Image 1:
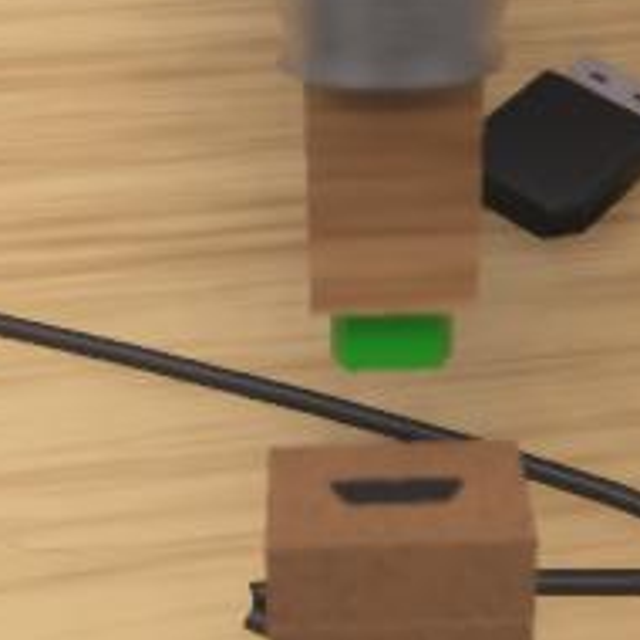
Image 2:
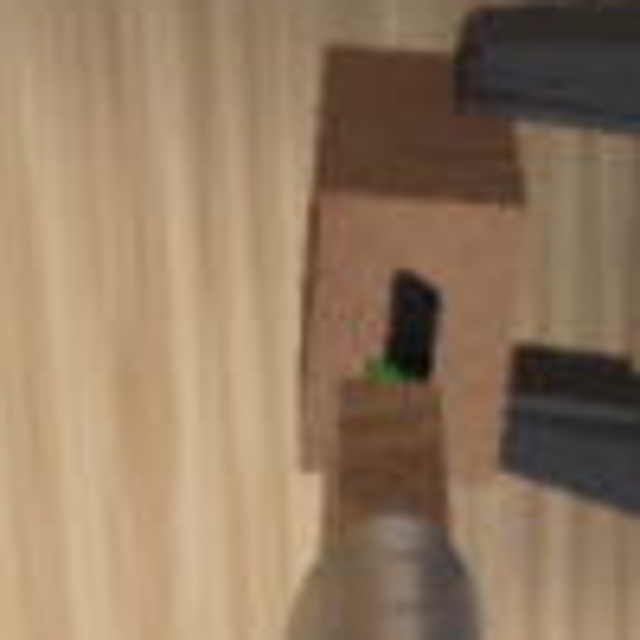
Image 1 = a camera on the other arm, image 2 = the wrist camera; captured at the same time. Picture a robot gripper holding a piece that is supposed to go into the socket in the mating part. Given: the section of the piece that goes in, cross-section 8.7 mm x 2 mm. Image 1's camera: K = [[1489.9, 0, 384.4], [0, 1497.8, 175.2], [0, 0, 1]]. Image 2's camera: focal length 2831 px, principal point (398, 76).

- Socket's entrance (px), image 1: (397, 491)
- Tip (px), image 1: (392, 363)
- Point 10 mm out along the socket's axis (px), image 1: (397, 371)
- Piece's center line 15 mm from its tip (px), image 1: (391, 168)
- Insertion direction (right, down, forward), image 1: [0.00, 0.91, 0.41]
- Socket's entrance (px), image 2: (410, 343)
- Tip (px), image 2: (376, 421)
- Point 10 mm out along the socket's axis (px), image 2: (415, 426)
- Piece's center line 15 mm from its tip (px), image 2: (380, 565)
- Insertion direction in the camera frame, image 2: [-0.02, -0.38, 0.92]
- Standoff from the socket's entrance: 9.3 mm
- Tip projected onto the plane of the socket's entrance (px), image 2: (373, 344)
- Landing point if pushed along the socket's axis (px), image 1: (392, 473)
